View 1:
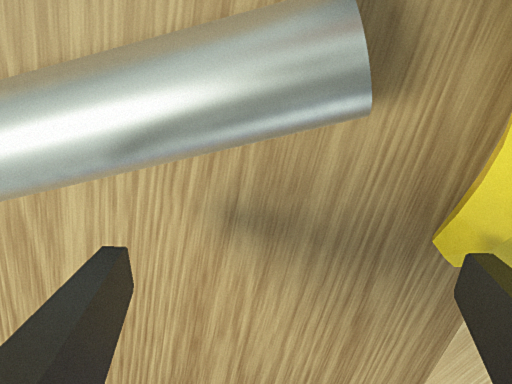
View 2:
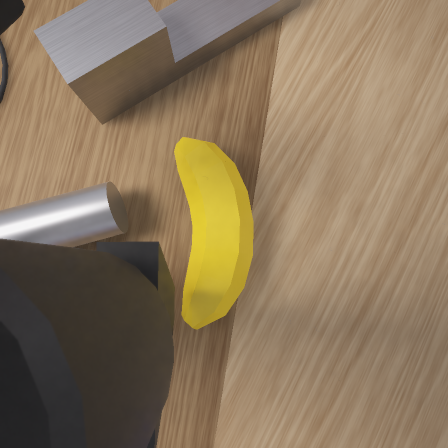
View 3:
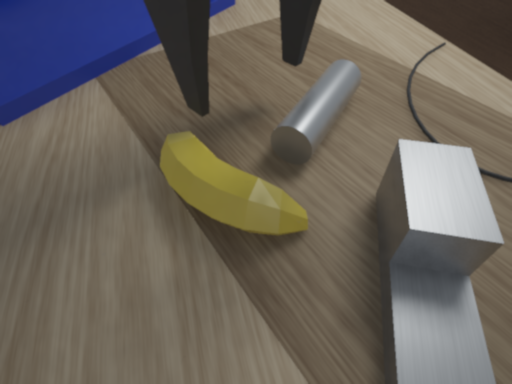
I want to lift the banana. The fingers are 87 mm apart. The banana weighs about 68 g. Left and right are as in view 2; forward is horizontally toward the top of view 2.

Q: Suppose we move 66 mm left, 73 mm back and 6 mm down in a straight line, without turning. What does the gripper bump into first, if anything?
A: Nothing
